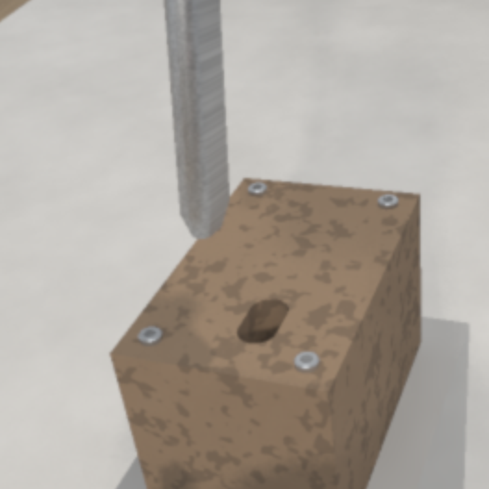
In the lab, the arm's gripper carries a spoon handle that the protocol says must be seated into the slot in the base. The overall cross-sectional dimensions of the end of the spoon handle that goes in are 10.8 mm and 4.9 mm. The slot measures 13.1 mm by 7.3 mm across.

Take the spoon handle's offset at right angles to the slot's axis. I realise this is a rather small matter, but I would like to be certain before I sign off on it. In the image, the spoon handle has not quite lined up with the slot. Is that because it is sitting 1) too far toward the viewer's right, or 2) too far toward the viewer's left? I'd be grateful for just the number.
2
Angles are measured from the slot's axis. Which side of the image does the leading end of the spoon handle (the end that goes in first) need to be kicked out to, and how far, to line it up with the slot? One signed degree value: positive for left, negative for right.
-5.6°
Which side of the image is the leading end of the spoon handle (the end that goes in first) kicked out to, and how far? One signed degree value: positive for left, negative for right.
5.6°
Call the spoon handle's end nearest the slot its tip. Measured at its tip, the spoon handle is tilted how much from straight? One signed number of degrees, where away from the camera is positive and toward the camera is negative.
-9.7°
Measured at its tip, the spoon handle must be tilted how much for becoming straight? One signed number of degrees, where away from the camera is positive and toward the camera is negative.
+9.7°
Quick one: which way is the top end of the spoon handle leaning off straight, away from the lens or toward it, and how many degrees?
Away from the lens, 9.7°
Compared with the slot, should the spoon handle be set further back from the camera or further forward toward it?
Further back
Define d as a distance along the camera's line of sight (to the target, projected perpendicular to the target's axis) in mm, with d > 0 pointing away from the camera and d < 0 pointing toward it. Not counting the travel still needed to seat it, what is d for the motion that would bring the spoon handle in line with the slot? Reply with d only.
12.6
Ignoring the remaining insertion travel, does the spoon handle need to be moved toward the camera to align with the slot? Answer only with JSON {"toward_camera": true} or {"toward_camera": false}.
{"toward_camera": false}
